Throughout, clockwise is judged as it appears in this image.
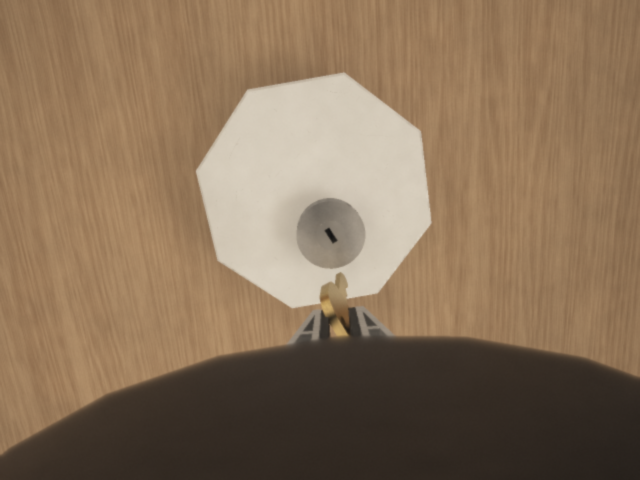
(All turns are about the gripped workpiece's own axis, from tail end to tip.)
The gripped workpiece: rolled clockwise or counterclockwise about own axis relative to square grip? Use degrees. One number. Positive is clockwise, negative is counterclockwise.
-25
